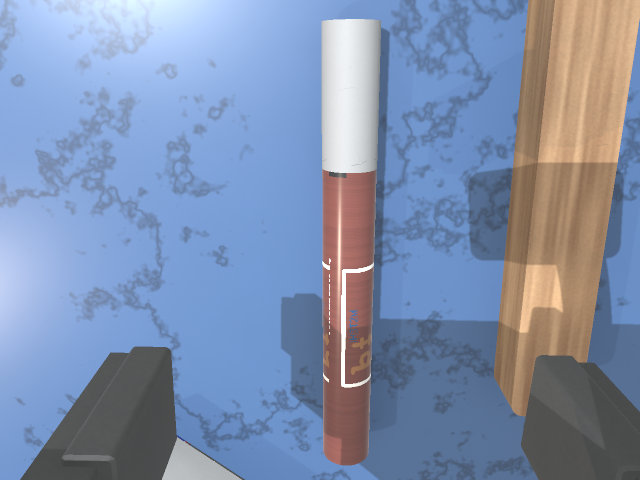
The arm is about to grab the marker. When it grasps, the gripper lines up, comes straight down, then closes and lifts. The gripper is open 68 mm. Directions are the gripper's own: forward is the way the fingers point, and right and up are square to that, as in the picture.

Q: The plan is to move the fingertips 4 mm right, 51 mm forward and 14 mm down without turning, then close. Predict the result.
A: The fingers miss it, and close on air.

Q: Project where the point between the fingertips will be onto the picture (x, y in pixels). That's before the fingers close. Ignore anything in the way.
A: (351, 336)
